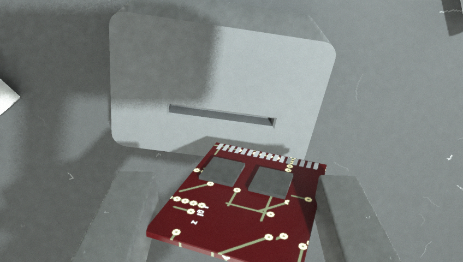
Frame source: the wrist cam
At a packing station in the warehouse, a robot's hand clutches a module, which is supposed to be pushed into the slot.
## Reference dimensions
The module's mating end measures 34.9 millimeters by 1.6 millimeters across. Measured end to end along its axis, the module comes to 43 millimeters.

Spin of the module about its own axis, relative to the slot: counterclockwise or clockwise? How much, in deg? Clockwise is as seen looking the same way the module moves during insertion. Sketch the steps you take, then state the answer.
Across its leading end, its midline runs from x=216, y=144 to x=326, y=166
Matched to the slot, that would run from x=217, y=138 to x=324, y=173
So it's rolled about 8° counterclockwise
Answer: 8 deg counterclockwise

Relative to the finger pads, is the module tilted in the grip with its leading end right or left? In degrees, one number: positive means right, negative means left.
19

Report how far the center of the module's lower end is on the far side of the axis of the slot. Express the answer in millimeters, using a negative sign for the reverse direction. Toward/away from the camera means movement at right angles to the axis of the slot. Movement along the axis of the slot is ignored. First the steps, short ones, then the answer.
Leading end at x=269, y=154, slot at x=221, y=116
Gap along the axis ≈ 17.6 mm
Pushed straight in, it lands at x=264, y=126
Its miss has a component of 11.7 px farther from the camera
Scale that way ≈ 2.5 px/mm
Offset = 11.7 / 2.5 = 4.7 mm
Answer: 4.7

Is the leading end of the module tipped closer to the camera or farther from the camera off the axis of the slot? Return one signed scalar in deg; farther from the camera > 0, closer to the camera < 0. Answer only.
5

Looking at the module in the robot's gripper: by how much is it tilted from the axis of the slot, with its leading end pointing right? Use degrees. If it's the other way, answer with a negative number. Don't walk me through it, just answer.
19

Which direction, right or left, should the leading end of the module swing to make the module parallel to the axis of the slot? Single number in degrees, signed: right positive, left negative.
-19
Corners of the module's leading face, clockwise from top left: x=216, y=142, x=326, y=164, x=326, y=168, x=216, y=146
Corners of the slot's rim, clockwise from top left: x=169, y=105, x=274, y=119, x=272, y=127, x=168, y=113
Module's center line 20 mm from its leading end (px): x=249, y=191
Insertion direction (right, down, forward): [0.01, -0.51, 0.86]
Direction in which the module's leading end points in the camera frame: [0.34, -0.43, 0.84]
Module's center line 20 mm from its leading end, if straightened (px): x=275, y=198
